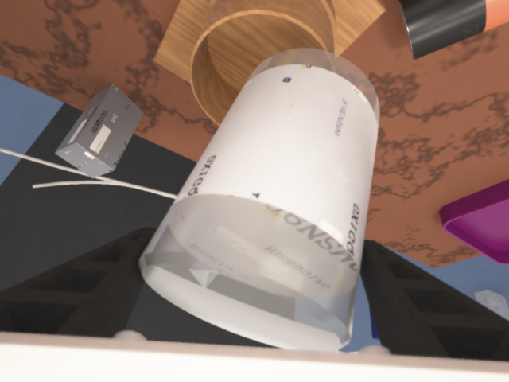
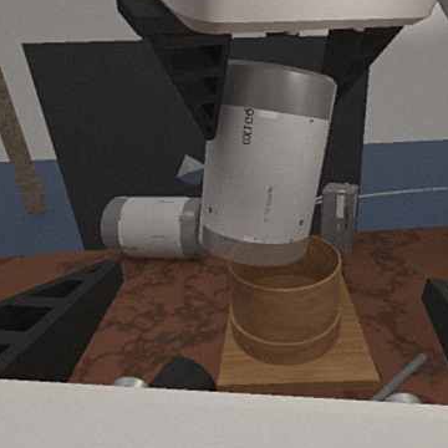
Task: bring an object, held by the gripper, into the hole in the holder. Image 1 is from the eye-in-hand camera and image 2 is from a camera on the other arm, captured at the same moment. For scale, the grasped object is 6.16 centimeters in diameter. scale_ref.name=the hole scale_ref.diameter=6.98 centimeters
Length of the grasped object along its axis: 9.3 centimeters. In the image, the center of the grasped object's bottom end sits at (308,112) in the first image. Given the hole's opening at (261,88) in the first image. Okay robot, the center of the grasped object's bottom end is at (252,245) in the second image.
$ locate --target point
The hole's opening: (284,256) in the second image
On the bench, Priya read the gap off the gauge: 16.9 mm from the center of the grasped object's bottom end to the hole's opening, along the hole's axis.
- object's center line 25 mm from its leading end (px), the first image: (294,150)
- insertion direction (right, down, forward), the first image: [0.11, -0.81, 0.58]
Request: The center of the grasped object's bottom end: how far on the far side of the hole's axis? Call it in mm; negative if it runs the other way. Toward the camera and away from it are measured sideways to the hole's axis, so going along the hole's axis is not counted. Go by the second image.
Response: -14.0
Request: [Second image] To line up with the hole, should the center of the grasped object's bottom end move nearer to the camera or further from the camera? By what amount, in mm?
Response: 14.0 mm further
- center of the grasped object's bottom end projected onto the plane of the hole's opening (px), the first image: (308,90)
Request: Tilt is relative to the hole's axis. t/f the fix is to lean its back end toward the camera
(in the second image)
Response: true
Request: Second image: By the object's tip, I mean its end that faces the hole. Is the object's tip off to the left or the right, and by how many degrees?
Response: The left, 10°
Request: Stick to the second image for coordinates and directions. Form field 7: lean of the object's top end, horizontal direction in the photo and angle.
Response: Right, 10°
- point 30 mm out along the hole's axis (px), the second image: (283,213)
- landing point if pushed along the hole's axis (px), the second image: (254,269)
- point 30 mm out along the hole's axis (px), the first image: (254,130)
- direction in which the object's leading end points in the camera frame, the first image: [0.31, -0.76, 0.57]
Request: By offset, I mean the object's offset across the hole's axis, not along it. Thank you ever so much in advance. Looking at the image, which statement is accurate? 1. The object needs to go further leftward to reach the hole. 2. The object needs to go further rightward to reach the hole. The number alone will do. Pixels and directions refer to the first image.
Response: 1
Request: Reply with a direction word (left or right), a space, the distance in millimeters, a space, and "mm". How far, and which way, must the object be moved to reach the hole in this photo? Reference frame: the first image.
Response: left 23.4 mm
